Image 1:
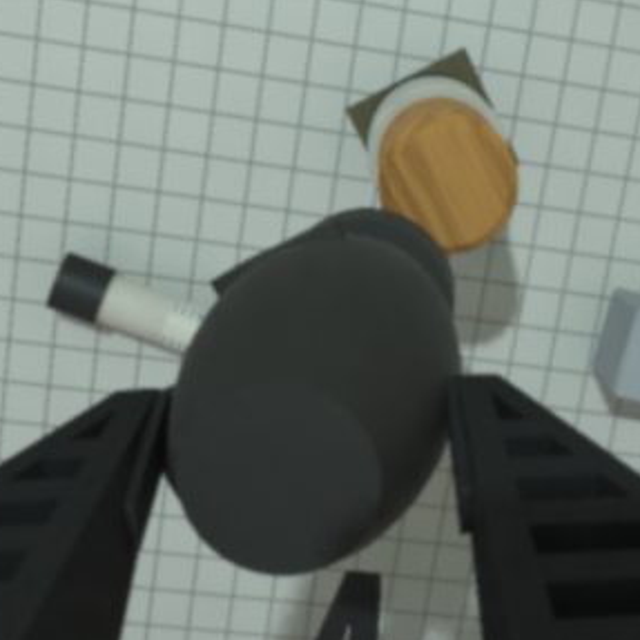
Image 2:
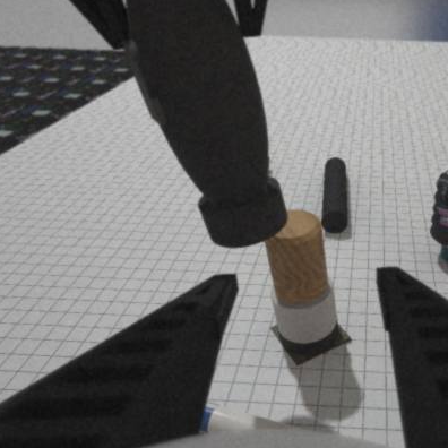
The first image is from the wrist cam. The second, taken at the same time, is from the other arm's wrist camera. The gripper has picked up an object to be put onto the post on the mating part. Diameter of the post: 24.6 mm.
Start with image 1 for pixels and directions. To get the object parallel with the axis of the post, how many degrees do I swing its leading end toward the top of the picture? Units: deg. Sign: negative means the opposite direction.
+3

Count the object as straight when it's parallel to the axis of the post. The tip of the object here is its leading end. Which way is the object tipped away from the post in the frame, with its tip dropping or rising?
dropping

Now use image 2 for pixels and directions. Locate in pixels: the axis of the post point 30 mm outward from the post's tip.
(280, 157)

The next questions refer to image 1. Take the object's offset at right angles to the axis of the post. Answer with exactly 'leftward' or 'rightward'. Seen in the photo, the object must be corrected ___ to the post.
rightward

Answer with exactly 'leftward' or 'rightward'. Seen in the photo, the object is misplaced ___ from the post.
leftward

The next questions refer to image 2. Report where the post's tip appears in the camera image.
(291, 223)

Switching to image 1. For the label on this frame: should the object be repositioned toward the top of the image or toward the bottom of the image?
Top

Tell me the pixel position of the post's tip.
(449, 188)

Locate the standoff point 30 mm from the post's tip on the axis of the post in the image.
(461, 223)

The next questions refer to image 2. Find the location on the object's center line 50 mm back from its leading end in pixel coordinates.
(204, 90)

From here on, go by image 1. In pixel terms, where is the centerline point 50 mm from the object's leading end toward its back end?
(327, 378)

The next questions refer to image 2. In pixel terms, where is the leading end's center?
(249, 225)

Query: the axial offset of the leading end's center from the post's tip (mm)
11.6 mm

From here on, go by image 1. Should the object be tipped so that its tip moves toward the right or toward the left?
Its tip should move toward the left.

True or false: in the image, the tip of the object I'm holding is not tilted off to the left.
True

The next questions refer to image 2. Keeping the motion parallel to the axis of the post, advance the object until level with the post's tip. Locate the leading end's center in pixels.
(255, 250)

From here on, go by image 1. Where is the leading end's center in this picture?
(368, 294)

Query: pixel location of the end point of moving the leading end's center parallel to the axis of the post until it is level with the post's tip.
(368, 276)
